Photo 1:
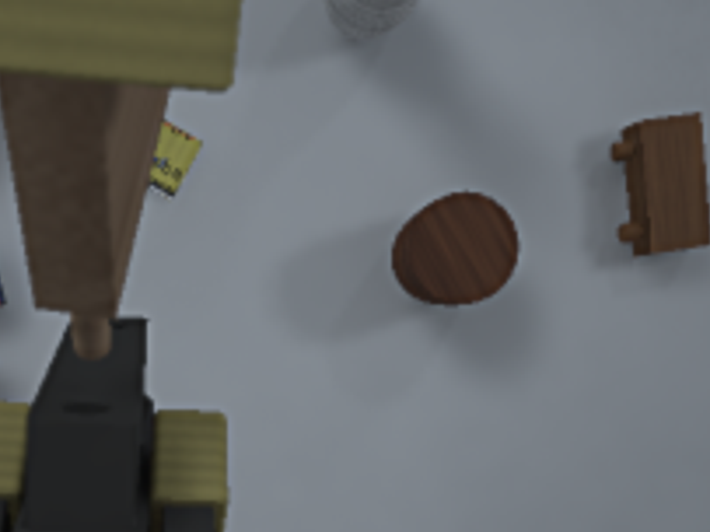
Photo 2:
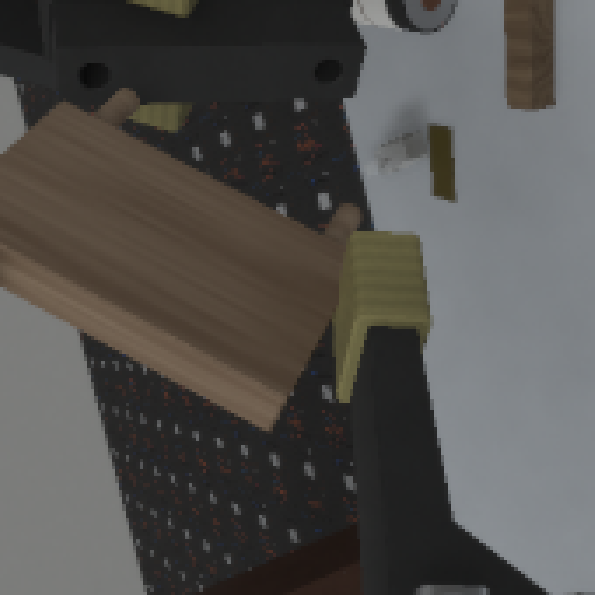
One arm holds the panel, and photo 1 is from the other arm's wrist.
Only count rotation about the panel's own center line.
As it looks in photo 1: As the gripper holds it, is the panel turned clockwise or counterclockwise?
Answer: Clockwise
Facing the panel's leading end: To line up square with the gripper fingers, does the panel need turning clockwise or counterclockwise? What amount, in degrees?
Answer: Clockwise, 11.2°
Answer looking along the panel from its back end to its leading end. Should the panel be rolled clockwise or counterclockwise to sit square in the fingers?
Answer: Counterclockwise
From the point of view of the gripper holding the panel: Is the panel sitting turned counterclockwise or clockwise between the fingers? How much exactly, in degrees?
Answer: Clockwise, 11.2°
